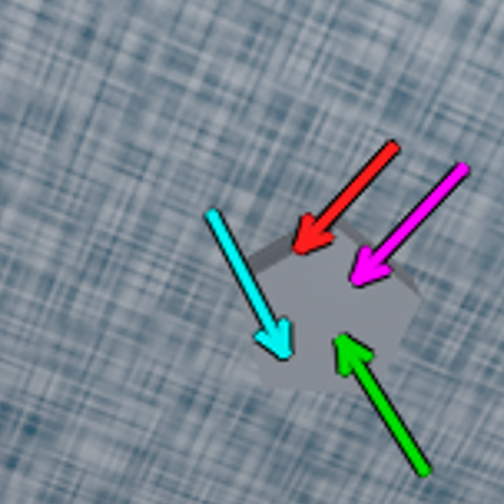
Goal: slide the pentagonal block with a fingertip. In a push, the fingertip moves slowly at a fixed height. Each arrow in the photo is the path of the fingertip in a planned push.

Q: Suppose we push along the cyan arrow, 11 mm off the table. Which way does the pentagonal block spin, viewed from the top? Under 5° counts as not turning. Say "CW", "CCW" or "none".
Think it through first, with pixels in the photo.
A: The push goes from (212, 214) to (284, 353).
In the photo, it goes mostly down.
The center of mass is at (323, 308).
The push's line passes left of the center of mass.
Pushing down, left of the center of mass, turns it counterclockwise.
Answer: CCW
